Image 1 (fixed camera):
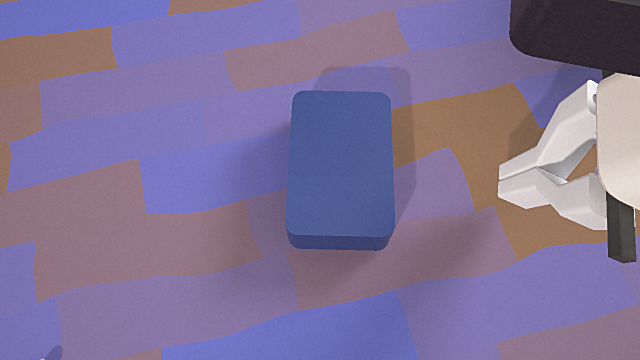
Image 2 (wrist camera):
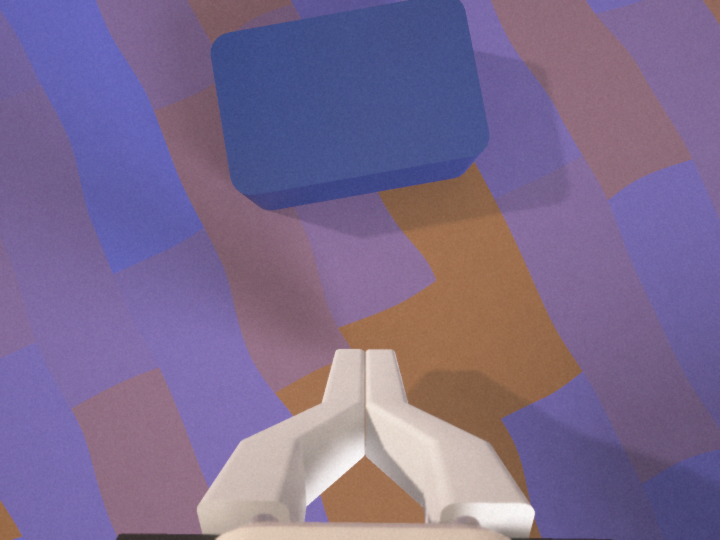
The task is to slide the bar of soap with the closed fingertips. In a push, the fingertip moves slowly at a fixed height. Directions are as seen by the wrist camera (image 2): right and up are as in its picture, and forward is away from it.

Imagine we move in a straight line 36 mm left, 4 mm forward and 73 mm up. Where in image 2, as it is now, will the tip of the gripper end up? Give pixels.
[255, 150]

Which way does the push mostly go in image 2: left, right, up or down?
up

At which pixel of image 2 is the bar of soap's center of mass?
[350, 111]

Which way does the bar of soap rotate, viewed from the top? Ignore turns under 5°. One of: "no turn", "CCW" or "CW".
CW

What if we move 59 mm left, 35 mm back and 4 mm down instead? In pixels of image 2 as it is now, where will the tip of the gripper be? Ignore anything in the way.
[111, 433]

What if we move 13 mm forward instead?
[363, 365]
